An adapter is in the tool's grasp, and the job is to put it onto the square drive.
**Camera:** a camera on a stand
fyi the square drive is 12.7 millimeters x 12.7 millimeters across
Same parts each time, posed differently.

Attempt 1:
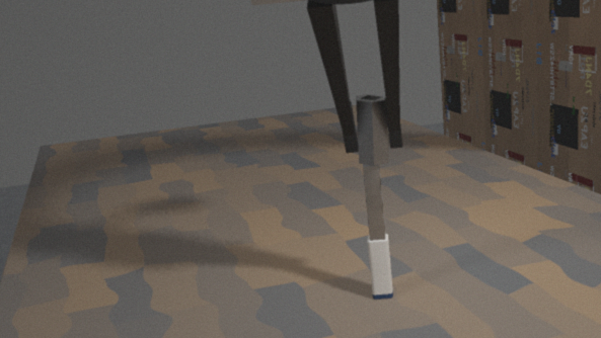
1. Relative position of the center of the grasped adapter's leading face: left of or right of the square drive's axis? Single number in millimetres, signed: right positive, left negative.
2

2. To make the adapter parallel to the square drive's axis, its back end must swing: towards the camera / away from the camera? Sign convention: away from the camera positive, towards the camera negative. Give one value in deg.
5

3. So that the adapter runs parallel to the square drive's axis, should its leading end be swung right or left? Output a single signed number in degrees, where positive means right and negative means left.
3

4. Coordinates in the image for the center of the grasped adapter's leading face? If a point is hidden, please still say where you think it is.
[373, 160]

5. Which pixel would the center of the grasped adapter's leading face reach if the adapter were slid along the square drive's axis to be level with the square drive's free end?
[373, 164]

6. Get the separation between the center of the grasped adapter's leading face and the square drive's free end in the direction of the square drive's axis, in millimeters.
3 mm

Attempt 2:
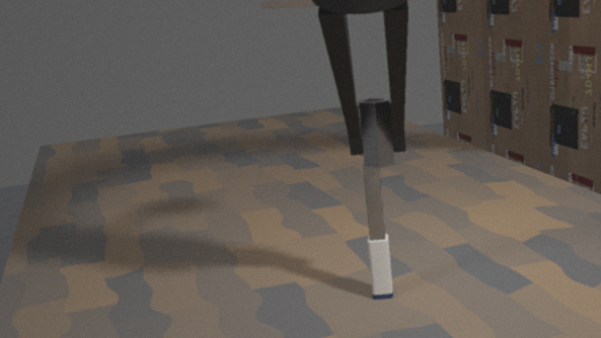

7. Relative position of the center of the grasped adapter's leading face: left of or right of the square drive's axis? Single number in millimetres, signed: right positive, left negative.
6

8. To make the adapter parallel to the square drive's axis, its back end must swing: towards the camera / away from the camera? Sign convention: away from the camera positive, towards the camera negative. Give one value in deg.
0

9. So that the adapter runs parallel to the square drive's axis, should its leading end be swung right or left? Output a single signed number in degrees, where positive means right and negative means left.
0

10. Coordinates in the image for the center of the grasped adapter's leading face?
[379, 163]

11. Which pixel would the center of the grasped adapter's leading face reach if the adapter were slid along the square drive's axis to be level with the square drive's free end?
[379, 163]

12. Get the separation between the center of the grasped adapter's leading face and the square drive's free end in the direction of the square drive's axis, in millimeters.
0 mm

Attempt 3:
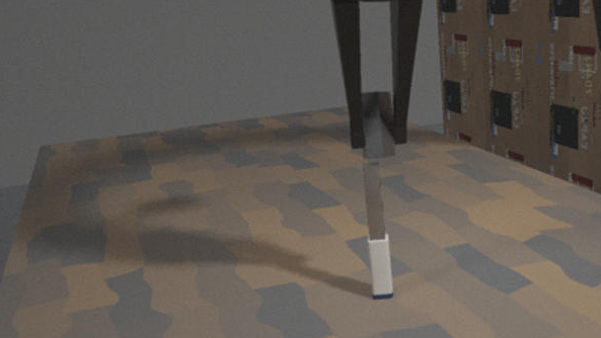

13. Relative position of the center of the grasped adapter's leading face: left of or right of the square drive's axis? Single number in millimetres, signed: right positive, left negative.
7

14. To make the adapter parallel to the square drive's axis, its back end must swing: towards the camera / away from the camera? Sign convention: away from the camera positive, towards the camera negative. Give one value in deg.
-14

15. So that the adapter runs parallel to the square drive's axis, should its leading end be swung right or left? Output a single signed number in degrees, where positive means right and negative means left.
1

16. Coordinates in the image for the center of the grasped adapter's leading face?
[379, 157]

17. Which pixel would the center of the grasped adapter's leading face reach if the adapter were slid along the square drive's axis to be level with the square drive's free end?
[379, 163]

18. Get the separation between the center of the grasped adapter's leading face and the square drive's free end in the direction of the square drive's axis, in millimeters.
5 mm

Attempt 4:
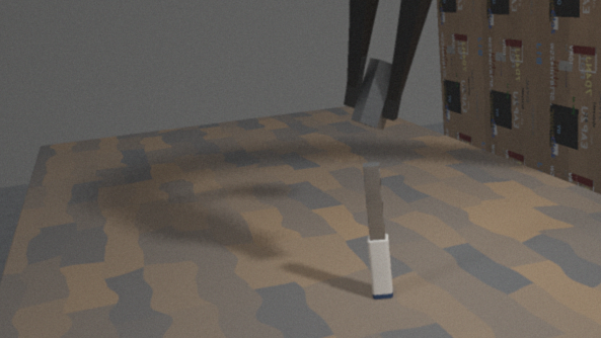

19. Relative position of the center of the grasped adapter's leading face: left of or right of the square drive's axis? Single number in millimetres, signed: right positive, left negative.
0

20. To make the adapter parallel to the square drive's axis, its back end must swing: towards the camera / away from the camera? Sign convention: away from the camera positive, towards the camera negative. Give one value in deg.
-12

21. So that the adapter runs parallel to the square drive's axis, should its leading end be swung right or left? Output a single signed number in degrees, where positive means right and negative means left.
23

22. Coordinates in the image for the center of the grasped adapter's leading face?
[367, 125]

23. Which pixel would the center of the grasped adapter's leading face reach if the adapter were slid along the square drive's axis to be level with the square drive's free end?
[370, 162]

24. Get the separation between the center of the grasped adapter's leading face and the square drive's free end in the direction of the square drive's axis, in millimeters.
29 mm

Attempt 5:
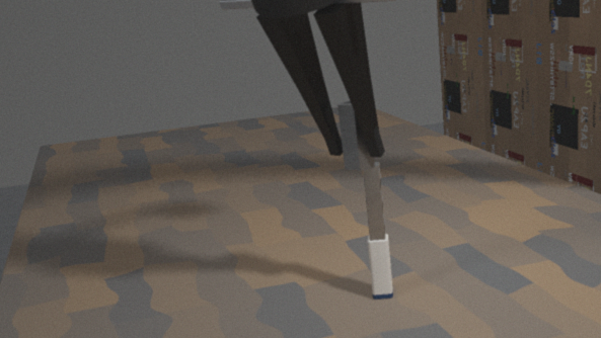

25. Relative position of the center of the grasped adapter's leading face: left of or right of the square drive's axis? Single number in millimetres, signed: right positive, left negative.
-9

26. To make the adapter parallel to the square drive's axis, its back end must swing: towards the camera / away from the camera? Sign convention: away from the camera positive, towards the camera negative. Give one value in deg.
0

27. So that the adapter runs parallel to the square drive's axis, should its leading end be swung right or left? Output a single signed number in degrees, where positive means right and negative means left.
0

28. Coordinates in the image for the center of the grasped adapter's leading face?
[359, 166]

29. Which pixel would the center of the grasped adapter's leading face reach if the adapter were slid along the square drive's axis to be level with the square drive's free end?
[359, 167]

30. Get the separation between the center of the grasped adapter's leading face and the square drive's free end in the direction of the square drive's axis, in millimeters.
1 mm

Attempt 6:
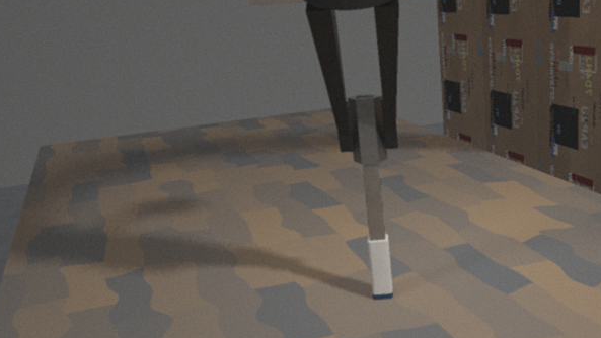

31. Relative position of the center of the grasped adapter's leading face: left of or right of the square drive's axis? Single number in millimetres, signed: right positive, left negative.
0

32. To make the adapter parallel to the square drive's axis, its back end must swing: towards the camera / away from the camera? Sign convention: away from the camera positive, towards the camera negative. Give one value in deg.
0

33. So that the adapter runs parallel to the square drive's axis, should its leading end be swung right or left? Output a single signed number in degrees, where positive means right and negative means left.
0

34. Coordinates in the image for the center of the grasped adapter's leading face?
[370, 160]

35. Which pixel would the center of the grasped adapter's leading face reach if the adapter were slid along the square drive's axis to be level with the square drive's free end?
[371, 164]

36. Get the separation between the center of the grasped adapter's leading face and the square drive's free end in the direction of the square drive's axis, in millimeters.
3 mm

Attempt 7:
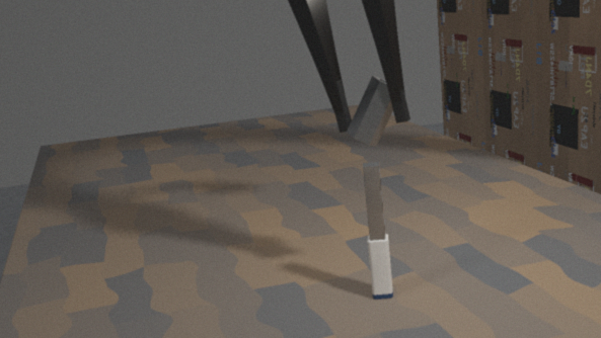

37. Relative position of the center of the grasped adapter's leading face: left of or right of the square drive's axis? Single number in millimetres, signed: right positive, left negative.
-6

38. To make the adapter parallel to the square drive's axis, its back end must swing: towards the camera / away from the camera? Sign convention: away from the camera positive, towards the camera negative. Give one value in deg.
0

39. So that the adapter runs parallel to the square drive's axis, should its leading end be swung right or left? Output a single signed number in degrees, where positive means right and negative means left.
30

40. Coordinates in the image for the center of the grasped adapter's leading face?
[361, 139]

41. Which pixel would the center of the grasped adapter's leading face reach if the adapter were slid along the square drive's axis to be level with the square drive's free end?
[363, 158]

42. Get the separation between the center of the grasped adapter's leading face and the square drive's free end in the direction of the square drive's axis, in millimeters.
16 mm

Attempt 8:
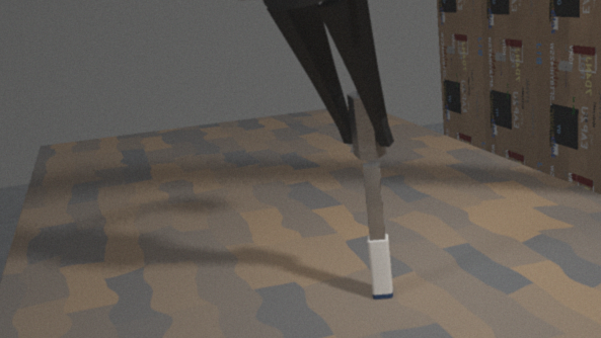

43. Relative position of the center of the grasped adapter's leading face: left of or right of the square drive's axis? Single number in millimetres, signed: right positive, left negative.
0

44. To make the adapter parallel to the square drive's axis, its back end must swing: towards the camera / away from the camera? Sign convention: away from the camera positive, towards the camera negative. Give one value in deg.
8

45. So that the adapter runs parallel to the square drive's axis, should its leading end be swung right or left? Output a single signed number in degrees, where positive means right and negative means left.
-1

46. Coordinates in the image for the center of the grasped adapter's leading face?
[370, 154]

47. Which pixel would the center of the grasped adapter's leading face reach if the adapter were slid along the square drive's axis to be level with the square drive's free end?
[371, 162]

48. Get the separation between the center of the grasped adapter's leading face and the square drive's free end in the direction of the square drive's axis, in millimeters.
6 mm
